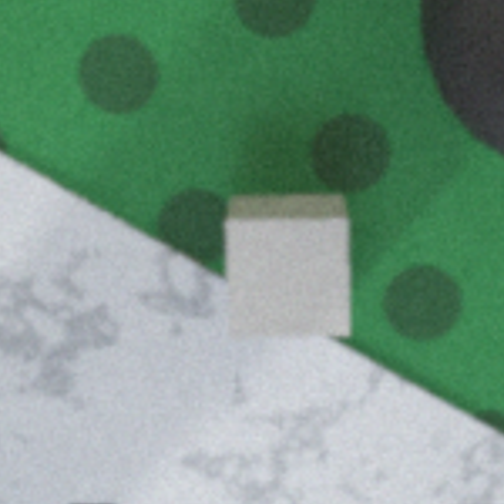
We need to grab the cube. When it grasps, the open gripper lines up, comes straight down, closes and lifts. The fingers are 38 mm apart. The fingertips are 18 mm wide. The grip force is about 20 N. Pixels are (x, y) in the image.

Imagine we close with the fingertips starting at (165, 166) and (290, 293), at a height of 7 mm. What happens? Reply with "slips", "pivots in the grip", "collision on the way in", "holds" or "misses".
collision on the way in
